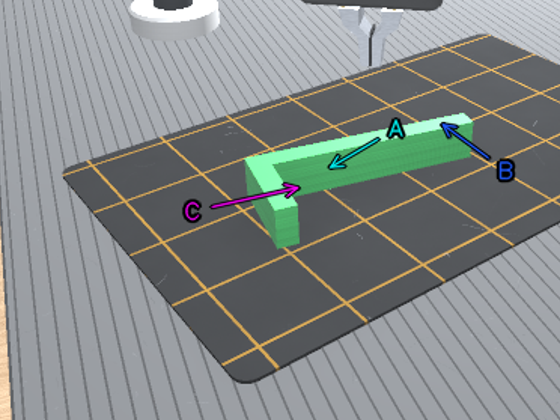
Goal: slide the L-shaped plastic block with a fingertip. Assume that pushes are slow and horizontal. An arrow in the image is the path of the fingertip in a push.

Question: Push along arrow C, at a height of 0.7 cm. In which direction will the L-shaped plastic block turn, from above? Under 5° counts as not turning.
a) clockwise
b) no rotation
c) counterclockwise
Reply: b

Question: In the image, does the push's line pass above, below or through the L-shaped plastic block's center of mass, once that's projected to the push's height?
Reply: Through it

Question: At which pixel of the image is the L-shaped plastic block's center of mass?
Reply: [343, 168]
